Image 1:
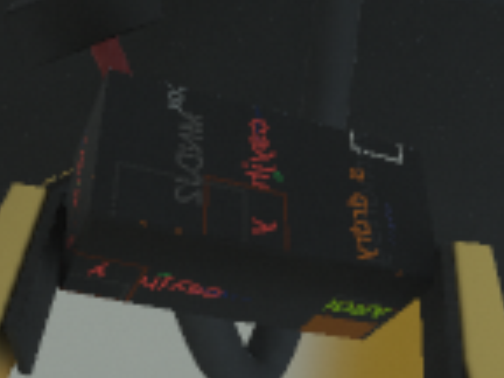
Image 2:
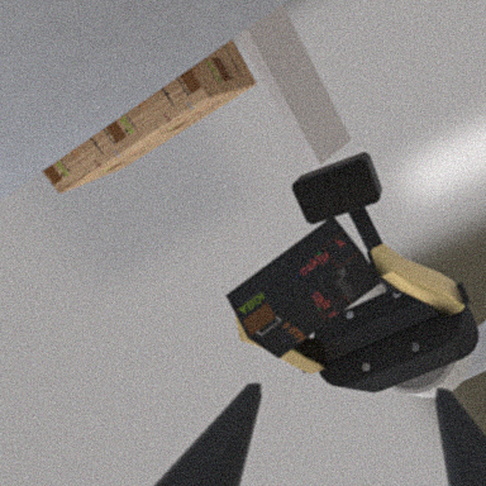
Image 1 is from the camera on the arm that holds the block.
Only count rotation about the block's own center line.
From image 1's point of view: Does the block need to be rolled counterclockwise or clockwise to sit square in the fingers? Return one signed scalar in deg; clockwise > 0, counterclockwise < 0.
-18.5
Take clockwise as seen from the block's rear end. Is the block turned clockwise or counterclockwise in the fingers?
clockwise
